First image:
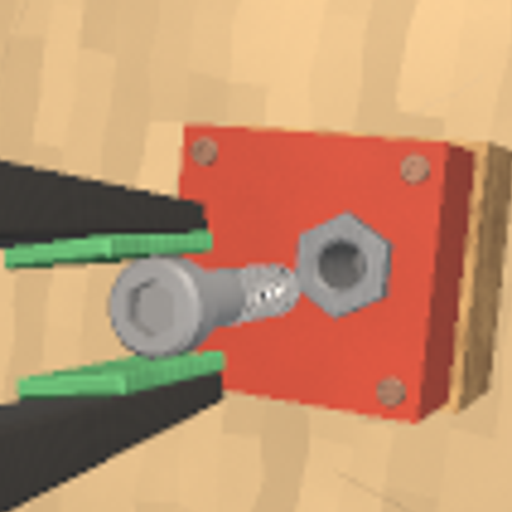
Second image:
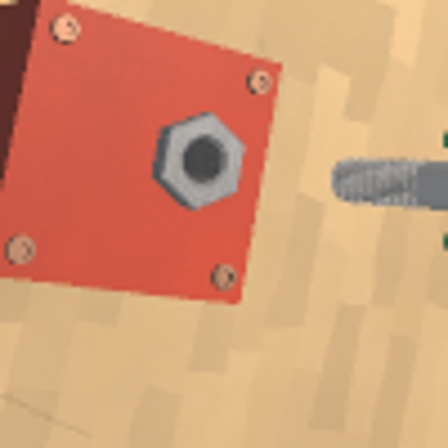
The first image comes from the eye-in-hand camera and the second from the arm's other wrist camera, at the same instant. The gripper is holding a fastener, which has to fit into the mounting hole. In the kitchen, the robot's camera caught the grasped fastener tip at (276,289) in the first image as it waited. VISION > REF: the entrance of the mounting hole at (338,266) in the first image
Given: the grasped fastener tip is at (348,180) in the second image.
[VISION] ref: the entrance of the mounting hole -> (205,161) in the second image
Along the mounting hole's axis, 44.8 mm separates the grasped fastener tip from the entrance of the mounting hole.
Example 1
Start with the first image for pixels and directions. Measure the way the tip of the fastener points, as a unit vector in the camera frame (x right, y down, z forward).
[0.41, -0.04, 0.91]
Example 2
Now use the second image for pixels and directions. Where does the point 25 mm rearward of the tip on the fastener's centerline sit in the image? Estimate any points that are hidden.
(442,185)
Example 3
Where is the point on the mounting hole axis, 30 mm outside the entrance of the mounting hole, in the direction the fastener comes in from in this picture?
(284,164)
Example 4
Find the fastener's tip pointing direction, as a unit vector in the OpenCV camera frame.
[-0.63, 0.00, 0.77]
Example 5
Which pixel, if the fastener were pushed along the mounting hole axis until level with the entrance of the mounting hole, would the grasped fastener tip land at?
(220,172)
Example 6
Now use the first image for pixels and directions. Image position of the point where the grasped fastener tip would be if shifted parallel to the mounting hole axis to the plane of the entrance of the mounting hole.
(358,277)
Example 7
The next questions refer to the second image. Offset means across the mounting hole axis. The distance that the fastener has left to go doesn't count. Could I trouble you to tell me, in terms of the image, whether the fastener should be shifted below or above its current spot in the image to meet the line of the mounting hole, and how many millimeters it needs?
Above, 2.2 mm
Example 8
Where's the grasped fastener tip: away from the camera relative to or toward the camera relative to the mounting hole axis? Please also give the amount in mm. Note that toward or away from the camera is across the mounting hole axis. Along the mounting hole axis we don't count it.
Away, 3.8 mm
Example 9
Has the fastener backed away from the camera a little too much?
Yes
